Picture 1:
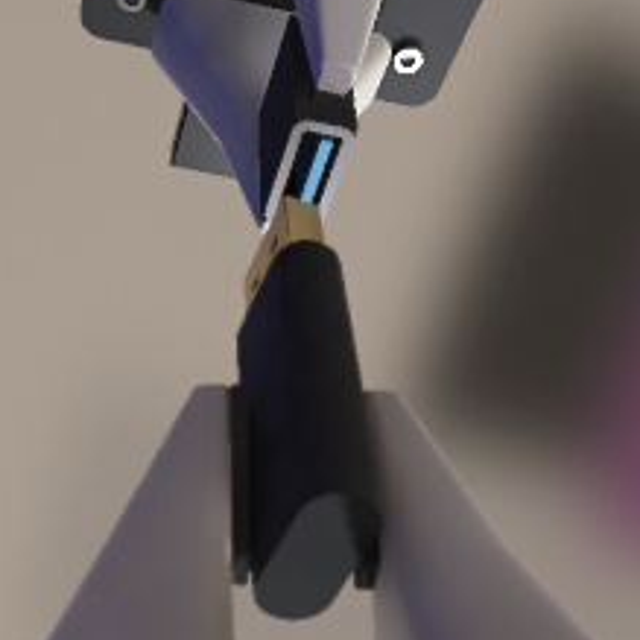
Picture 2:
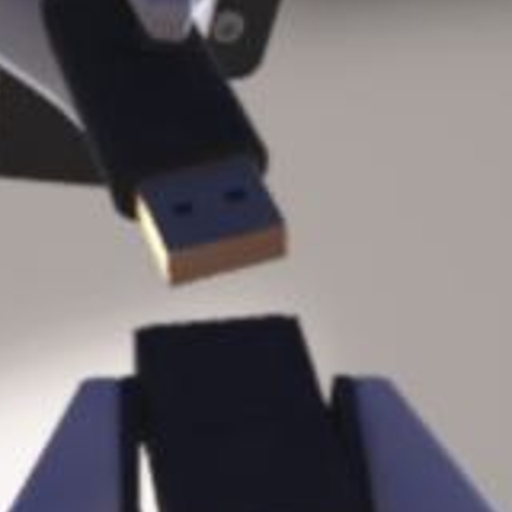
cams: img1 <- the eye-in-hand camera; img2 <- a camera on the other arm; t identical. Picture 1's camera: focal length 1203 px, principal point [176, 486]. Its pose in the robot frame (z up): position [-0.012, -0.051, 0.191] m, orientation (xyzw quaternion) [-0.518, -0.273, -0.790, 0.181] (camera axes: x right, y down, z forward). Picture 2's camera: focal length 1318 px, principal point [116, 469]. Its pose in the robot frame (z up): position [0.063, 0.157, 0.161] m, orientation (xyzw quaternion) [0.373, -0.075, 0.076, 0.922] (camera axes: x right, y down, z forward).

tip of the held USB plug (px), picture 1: [280, 244]
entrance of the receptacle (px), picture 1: [308, 178]
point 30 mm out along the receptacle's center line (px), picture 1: [320, 350]
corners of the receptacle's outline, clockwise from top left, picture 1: [303, 129], [344, 137], [312, 224], [273, 216]
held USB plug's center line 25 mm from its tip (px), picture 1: [295, 375]
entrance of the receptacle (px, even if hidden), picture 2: [212, 348]
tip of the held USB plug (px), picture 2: [228, 256]
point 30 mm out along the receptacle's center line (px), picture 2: [163, 158]
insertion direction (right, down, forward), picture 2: [0.13, 0.74, -0.66]
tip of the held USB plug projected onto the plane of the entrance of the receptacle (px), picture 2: [247, 323]
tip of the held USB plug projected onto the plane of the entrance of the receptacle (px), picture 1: [278, 194]

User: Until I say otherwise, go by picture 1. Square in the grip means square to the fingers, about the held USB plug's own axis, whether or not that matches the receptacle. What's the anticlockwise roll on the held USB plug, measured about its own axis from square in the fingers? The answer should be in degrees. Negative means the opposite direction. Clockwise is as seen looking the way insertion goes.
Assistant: -18.7

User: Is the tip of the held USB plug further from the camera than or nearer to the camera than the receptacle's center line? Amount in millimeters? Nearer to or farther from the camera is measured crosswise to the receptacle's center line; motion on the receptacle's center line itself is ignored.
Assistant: 2.0 mm further

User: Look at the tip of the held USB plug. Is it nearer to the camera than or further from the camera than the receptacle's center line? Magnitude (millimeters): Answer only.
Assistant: 2.0 mm further

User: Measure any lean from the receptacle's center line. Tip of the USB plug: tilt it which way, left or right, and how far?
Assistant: 2.2° to the right

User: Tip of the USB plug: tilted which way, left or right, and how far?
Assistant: 2.2° to the left

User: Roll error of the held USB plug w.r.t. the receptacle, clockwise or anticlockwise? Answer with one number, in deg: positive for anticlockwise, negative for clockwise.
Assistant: -7.5

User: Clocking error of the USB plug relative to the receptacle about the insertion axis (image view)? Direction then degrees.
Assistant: CW 7.5 deg

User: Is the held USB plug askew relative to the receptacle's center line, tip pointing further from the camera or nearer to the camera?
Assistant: further

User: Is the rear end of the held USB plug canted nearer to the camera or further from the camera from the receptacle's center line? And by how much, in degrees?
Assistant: 6.4° nearer

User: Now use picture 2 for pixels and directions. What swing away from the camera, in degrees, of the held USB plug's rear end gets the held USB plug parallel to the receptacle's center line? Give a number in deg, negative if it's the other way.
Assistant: +1.8
